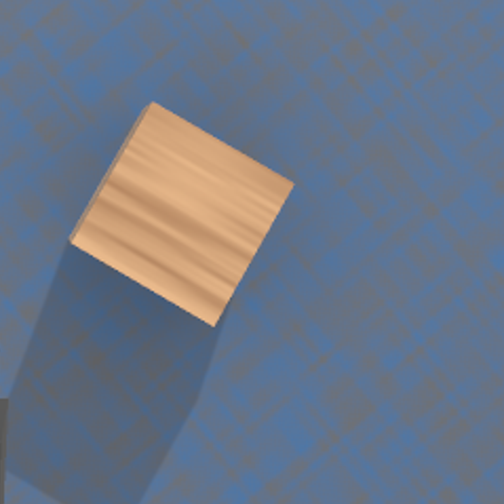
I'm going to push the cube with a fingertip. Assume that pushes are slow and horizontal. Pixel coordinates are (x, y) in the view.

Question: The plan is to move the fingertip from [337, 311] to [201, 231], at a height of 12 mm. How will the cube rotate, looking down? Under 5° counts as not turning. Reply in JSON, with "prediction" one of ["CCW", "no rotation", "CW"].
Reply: {"prediction": "no rotation"}
